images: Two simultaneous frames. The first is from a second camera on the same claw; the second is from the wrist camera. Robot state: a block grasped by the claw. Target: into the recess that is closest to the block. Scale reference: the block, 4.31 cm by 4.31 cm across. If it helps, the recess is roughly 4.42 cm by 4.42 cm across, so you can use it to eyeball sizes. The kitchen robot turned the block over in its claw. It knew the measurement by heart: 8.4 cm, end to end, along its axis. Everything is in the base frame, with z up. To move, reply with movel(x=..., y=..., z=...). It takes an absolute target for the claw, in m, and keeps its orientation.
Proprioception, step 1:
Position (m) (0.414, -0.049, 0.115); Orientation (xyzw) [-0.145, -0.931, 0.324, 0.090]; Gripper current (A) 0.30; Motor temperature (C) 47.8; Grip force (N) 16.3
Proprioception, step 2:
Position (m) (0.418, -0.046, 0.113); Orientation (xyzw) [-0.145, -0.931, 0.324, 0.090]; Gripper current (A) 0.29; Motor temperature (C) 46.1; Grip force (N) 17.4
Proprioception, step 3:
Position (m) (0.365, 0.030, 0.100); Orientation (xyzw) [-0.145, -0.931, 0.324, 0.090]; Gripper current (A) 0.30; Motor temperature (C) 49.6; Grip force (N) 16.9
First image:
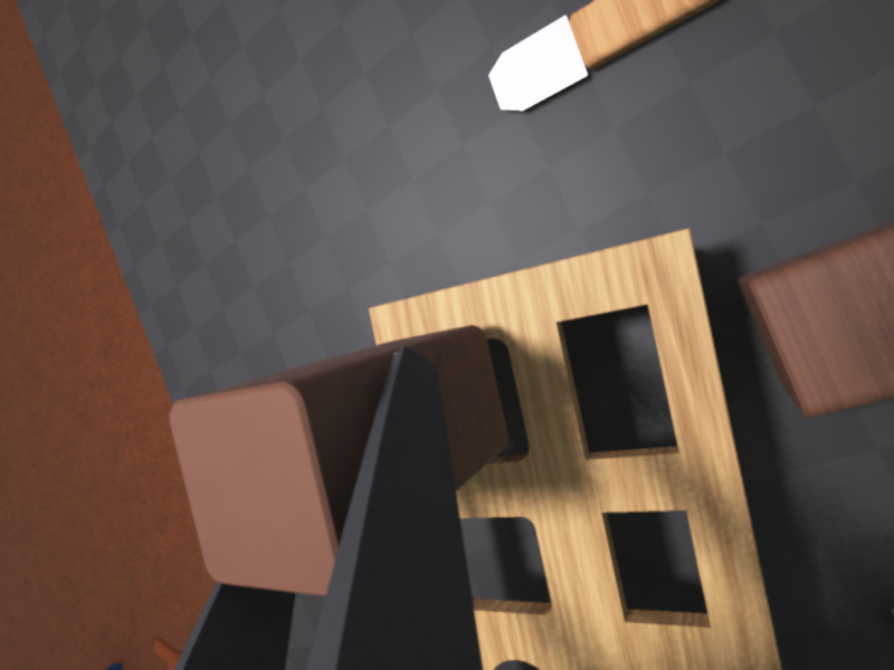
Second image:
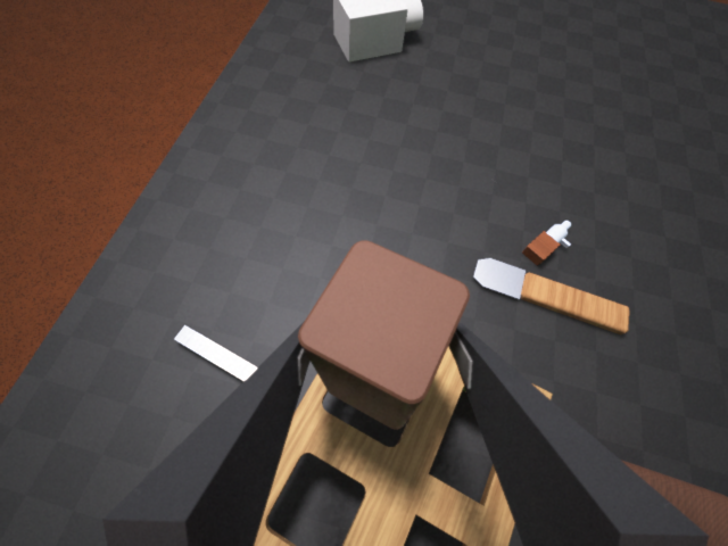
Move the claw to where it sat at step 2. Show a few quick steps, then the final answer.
Now at (0.365, 0.030, 0.100)
Move by (0.053, -0.076, 0.013)
x: 0.365 + 0.053 = 0.418
y: 0.030 - 0.076 = -0.046
z: 0.100 + 0.013 = 0.113
So: movel(x=0.418, y=-0.046, z=0.113)
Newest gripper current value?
0.30 A
